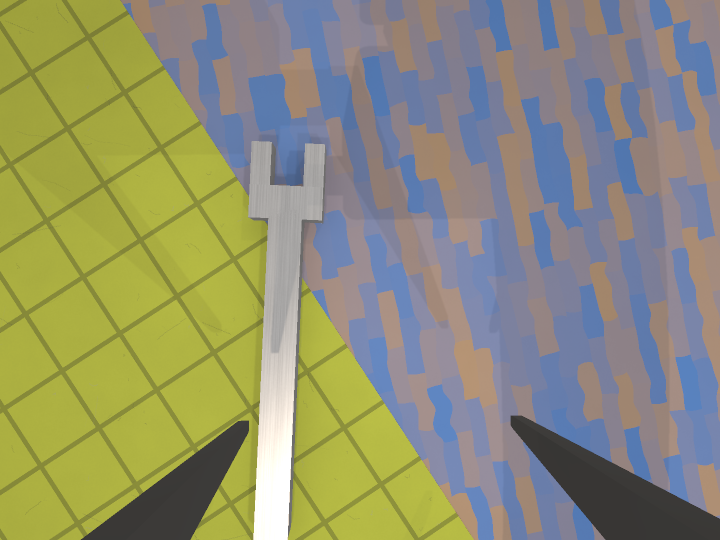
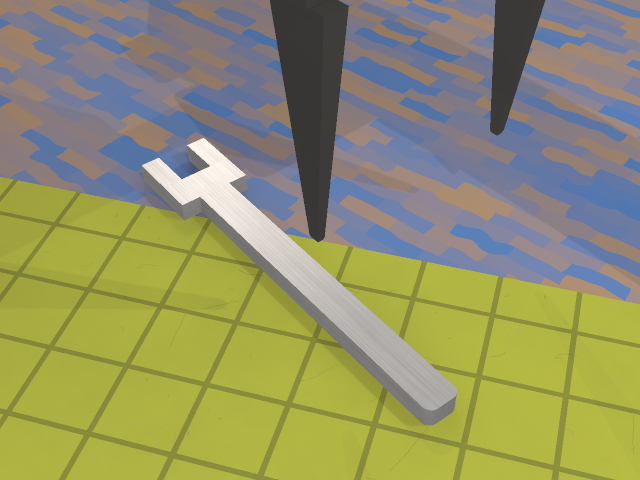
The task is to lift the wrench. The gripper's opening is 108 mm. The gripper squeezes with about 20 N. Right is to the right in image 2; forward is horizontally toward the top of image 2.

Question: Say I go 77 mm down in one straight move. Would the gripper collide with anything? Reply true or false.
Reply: true
